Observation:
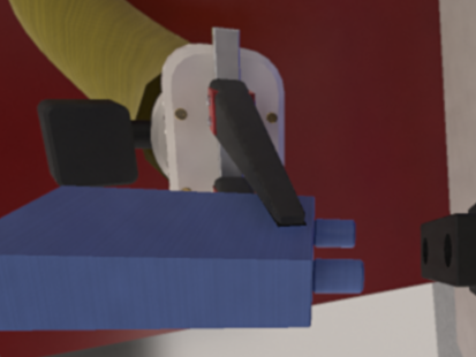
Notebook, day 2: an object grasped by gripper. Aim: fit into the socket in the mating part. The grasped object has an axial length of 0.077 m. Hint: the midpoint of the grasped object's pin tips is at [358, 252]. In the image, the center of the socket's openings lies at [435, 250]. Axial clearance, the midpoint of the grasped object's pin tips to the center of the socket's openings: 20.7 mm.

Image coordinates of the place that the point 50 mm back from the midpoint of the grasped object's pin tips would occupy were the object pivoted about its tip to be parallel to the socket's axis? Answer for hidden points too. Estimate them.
[147, 256]
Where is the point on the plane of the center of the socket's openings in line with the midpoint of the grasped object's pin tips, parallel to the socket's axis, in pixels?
[437, 251]
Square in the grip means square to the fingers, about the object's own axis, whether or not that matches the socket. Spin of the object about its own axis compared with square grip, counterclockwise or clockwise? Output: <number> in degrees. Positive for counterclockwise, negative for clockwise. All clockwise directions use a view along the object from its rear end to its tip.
0.0
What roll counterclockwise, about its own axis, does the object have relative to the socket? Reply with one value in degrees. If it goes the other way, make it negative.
-21.5
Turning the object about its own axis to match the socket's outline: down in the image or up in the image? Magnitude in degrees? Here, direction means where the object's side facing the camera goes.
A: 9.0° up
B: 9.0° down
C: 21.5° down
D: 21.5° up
D
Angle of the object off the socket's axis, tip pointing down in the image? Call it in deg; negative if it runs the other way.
2.1
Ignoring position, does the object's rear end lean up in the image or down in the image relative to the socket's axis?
up
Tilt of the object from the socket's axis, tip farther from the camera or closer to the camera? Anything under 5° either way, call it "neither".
neither
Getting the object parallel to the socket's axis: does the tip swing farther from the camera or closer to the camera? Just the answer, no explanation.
closer
